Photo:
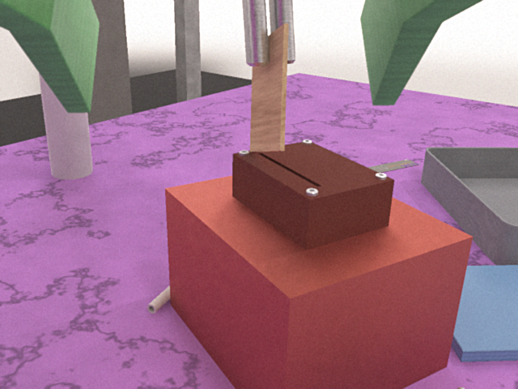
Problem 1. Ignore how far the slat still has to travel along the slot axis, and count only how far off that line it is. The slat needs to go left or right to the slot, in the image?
Right
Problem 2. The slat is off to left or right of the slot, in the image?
Left
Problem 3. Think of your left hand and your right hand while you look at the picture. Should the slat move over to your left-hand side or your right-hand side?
It should move over to the right-hand side.
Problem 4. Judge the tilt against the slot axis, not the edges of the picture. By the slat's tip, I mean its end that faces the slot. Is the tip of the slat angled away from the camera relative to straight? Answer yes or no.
no
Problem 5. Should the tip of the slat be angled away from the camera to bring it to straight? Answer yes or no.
yes
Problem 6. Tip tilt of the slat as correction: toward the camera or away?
As correction, the tip should be tilted 20° away from the camera.
